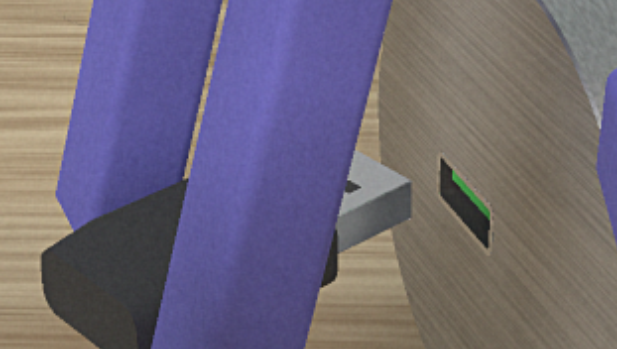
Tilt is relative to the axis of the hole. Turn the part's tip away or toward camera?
toward
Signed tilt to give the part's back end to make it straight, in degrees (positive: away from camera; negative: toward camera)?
+16.5°
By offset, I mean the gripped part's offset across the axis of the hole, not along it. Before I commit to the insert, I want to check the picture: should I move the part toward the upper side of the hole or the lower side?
Move it toward the lower side in the picture.
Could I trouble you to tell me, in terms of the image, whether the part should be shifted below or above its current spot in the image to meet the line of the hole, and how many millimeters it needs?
Below, 4.5 mm
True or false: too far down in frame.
False
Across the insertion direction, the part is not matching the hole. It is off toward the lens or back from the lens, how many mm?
Toward the lens, 8.3 mm.
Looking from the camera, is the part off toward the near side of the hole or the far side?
Near side
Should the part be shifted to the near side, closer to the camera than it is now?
No
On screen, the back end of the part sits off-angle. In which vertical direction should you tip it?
Up
